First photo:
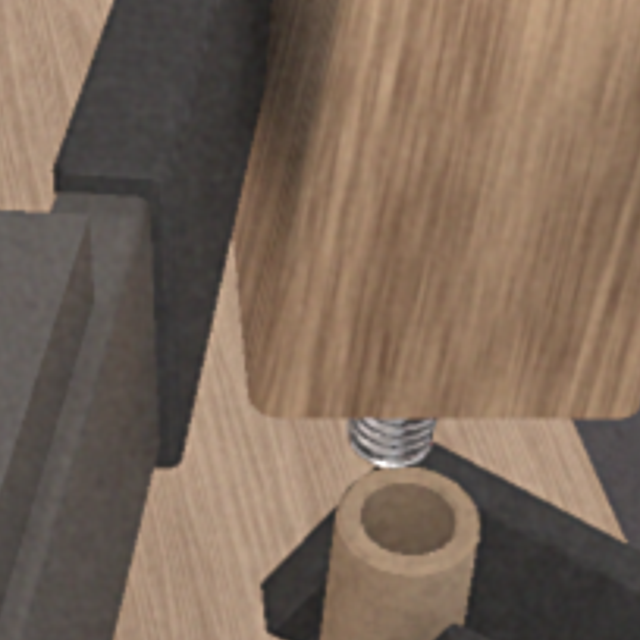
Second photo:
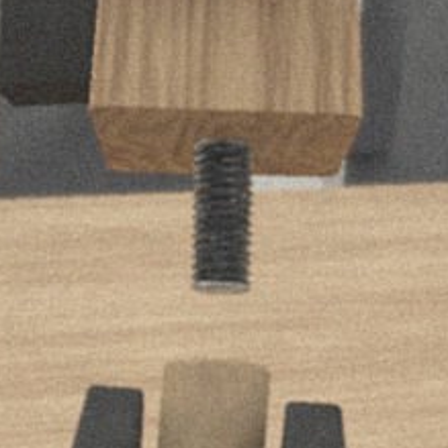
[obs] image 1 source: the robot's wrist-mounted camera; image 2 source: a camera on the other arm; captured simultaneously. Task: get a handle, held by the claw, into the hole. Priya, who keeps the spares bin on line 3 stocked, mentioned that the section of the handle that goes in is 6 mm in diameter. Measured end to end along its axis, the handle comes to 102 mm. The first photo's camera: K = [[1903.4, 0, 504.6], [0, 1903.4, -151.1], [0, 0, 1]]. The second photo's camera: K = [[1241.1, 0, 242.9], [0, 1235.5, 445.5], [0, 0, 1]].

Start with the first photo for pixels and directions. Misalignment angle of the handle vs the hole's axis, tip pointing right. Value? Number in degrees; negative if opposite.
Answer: -4

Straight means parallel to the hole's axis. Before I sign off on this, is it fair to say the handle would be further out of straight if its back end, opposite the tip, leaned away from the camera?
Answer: No

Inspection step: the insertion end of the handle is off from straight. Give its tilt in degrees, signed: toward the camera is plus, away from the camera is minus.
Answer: -2°

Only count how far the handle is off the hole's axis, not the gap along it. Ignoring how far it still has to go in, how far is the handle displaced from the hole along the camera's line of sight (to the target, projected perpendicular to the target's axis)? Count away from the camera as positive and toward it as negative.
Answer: -1 mm

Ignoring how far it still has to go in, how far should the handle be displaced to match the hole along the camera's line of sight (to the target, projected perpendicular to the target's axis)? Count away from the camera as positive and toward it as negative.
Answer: +1 mm

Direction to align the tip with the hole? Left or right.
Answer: Right

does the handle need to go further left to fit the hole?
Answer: no

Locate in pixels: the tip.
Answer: [388, 437]

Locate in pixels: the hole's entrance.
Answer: [408, 515]

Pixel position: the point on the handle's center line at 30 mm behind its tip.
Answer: [469, 73]

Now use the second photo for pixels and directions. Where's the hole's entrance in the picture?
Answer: [217, 365]

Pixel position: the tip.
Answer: [220, 290]

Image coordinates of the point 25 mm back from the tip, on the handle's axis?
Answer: [227, 30]

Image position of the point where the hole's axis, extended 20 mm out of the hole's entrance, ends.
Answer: [234, 155]

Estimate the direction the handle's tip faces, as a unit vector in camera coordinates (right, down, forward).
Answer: [-0.03, 1.00, -0.02]

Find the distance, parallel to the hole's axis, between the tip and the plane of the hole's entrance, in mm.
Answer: 7 mm

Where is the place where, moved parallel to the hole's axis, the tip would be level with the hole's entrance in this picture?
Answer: [214, 367]

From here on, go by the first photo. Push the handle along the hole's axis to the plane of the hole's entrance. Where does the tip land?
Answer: [376, 519]
